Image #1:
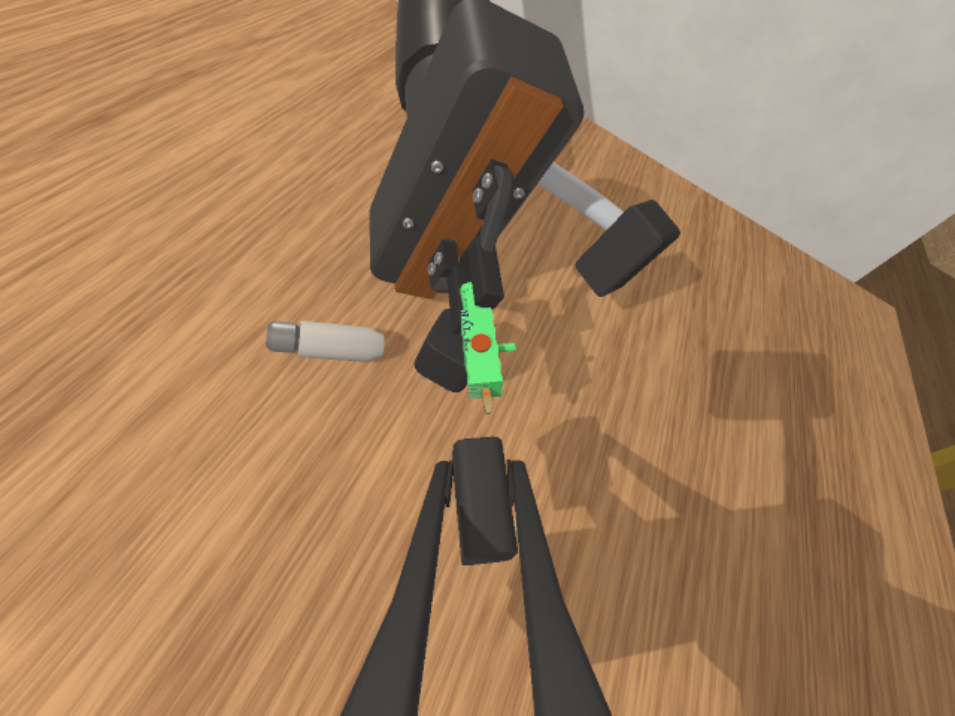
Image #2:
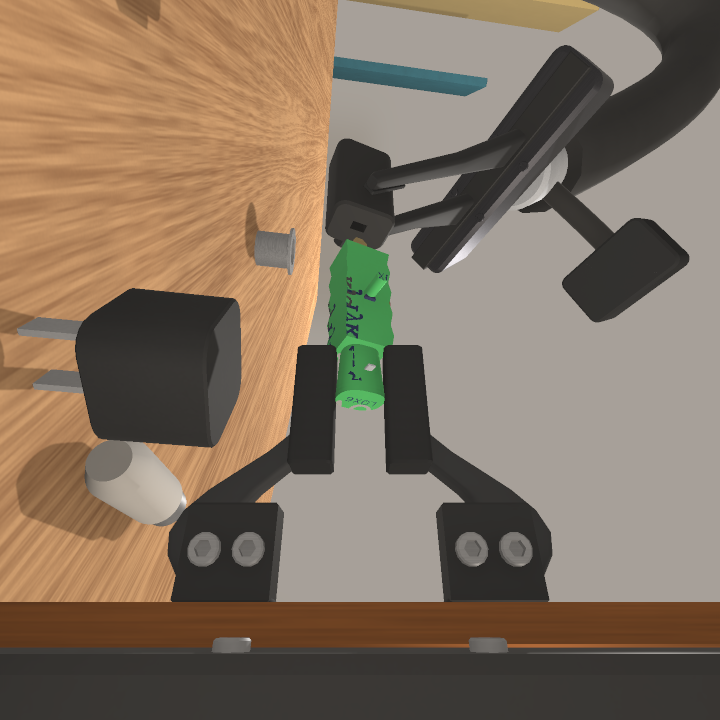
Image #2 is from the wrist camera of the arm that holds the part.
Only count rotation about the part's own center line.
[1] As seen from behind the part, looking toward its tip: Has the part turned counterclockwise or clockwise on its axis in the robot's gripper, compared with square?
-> Clockwise
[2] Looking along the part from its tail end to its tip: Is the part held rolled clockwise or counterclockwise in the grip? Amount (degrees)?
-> Clockwise, 26°
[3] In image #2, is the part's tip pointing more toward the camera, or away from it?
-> Away
